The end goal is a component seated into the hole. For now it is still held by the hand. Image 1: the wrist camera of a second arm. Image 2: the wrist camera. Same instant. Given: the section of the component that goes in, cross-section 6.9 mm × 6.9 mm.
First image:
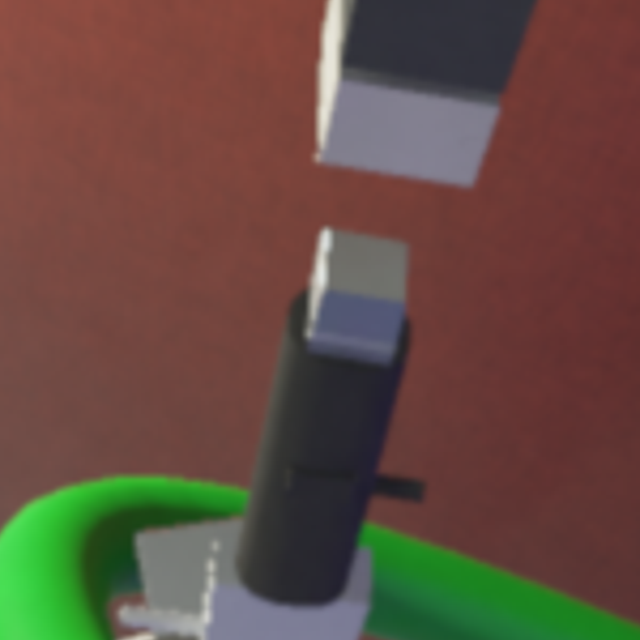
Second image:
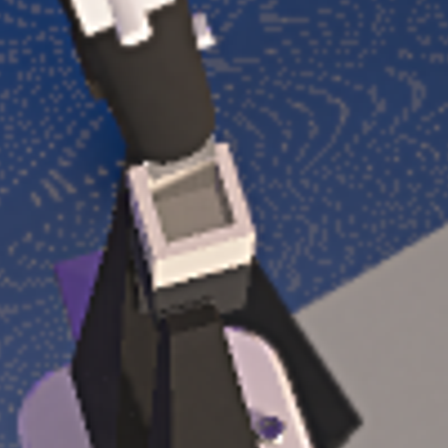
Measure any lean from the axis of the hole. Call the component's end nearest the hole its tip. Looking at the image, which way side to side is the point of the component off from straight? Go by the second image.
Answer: Right
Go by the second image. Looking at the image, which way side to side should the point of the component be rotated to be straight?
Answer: Left
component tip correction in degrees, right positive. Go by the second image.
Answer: -8
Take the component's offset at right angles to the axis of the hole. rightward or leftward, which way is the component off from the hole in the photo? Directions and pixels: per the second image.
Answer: leftward
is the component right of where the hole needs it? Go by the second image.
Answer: no
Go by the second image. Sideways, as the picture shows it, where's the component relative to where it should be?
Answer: Too far left
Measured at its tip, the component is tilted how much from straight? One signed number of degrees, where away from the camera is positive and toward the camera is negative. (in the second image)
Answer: +3°
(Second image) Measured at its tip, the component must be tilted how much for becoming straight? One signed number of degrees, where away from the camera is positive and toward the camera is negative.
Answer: -3°
